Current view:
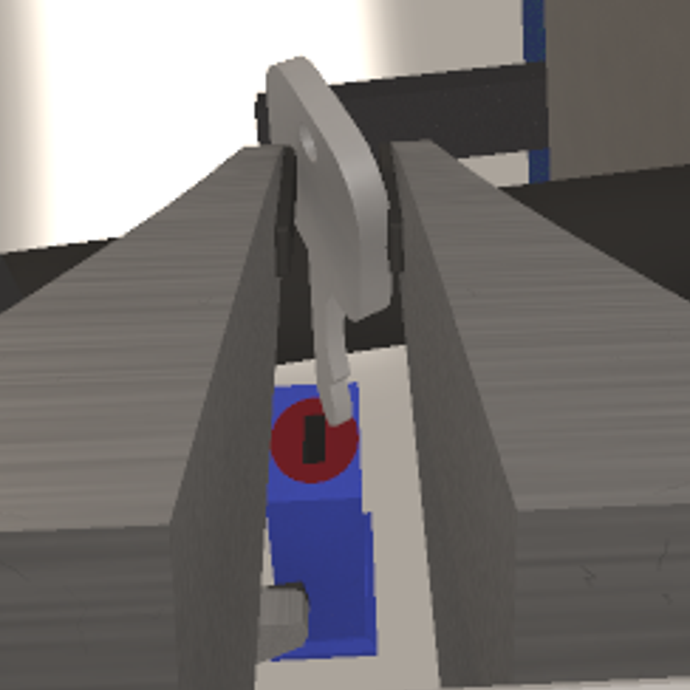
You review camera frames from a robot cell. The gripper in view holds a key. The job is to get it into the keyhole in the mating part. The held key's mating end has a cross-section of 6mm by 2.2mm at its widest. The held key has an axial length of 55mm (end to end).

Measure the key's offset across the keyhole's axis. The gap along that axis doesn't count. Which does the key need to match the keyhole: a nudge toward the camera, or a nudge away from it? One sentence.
It needs a nudge away from the camera.
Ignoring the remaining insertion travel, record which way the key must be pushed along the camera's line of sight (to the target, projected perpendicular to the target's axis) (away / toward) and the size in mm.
Away, 3.2 mm
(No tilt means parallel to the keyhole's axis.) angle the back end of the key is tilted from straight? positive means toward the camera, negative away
+6°
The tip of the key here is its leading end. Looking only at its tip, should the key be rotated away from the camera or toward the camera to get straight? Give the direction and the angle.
Toward the camera, 6°
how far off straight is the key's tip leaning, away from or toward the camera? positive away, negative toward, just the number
+6°
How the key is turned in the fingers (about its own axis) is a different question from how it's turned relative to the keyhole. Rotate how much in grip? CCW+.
-25°
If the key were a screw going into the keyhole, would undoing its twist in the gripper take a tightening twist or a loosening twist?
It would take a tightening twist of 25 degrees.
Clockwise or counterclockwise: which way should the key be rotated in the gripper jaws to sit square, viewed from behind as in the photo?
Clockwise
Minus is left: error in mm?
2.9 mm
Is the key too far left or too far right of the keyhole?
right
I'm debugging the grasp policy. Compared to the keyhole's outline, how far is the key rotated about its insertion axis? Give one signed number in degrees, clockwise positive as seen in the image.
-25°
